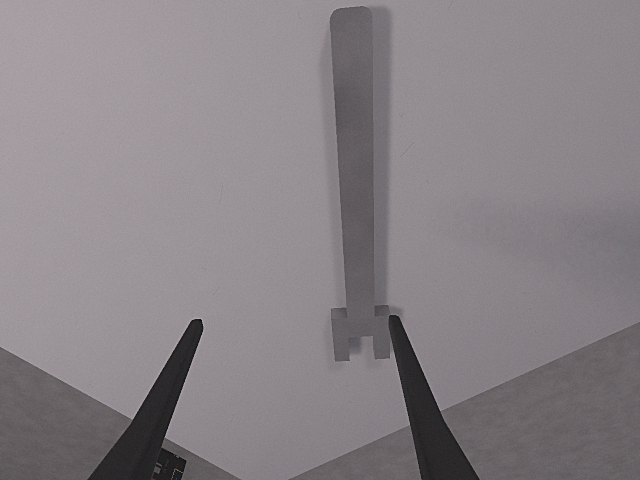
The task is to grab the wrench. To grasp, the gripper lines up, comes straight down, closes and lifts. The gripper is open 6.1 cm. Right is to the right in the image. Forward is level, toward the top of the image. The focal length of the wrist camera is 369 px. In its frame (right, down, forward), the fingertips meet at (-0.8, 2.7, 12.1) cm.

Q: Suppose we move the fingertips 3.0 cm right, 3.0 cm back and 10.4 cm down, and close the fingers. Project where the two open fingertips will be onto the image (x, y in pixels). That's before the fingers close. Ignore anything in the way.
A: (305, 239) and (405, 237)

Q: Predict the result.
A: The fingers miss it, and close on air.

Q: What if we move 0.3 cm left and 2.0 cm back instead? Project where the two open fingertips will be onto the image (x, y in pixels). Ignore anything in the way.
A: (204, 367) and (375, 363)

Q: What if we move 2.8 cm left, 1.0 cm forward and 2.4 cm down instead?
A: (139, 258) and (304, 255)

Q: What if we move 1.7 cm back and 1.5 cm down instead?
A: (220, 328) and (377, 325)

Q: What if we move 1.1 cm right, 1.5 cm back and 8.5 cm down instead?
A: (268, 232) and (380, 230)

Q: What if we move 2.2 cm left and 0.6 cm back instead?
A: (139, 336) and (320, 332)

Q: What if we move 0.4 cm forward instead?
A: (200, 315) and (389, 311)

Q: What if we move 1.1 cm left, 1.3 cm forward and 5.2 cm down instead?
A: (205, 214) and (347, 211)

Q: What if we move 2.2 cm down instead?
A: (218, 282) and (379, 279)
